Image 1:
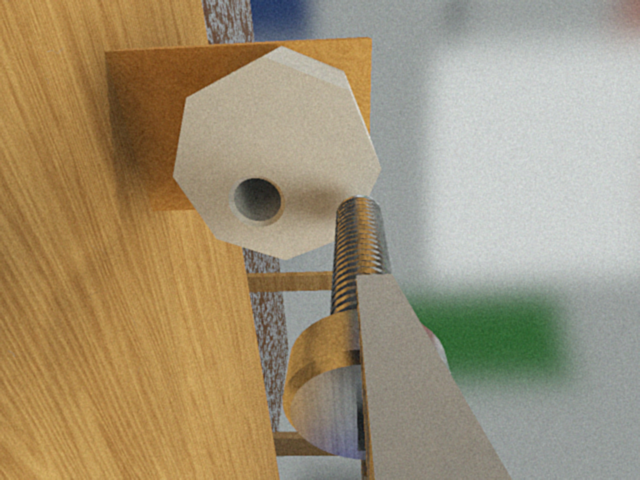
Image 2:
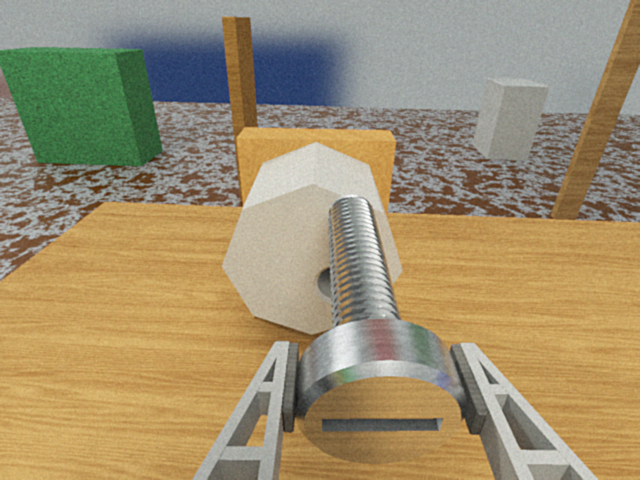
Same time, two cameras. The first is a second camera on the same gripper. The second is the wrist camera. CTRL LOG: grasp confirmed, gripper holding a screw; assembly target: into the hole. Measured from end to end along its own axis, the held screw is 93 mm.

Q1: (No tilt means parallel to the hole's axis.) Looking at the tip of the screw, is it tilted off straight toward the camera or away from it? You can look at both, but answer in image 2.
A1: Toward
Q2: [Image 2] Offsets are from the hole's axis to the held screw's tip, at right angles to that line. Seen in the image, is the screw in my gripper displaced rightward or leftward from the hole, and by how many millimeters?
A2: Rightward, 8.2 mm
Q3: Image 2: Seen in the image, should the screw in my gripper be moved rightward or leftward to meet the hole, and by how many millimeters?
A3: Leftward, 8.2 mm
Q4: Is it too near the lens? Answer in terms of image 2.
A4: Yes
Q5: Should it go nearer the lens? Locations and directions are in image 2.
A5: No
